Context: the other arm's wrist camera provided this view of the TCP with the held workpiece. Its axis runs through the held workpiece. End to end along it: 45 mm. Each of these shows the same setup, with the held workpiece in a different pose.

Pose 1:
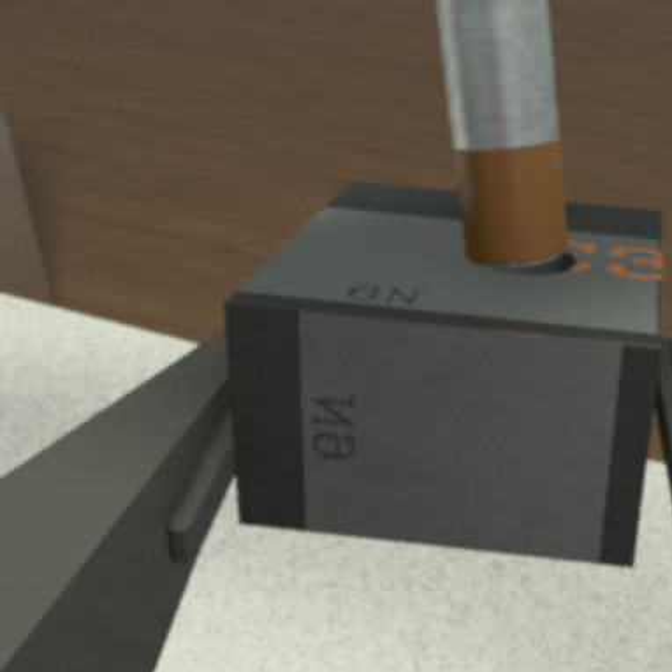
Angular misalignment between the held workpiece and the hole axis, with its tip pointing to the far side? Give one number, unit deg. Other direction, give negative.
-6.7

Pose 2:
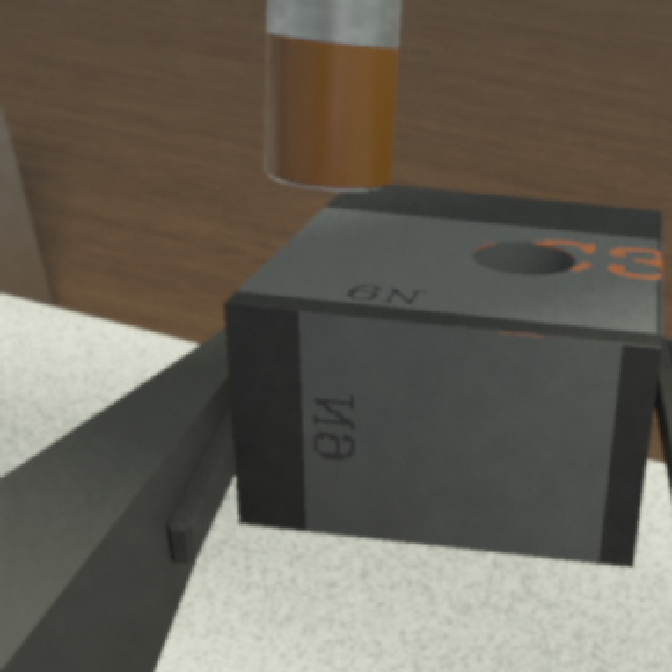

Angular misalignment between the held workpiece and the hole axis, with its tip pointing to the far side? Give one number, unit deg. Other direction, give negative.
-5.5

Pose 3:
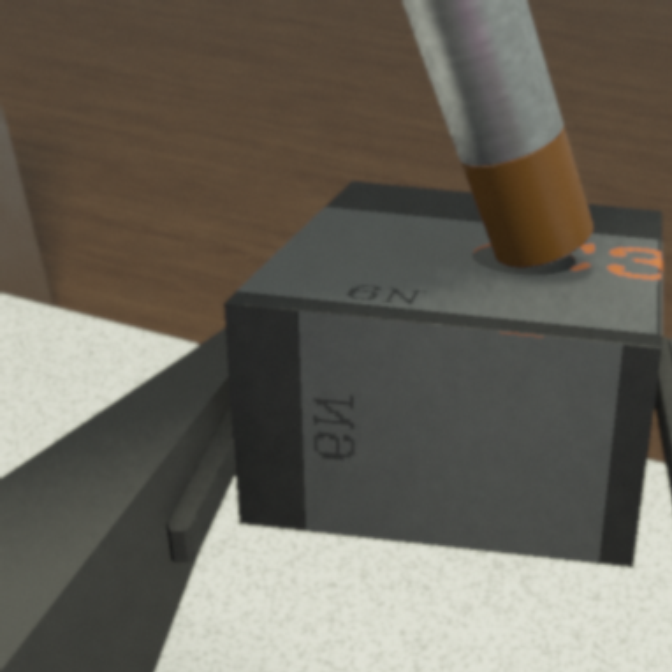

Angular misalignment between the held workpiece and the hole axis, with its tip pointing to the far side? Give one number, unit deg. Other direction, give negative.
8.6

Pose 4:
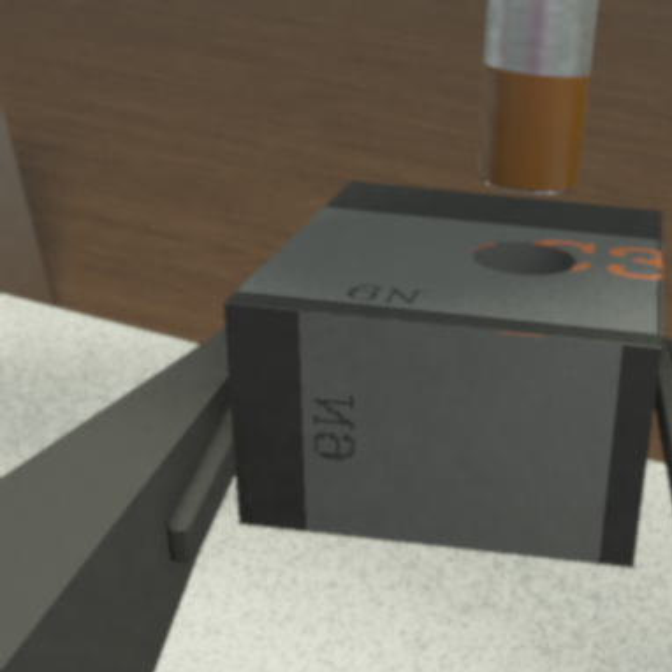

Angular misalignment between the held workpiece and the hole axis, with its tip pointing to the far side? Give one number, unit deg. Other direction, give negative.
-0.7
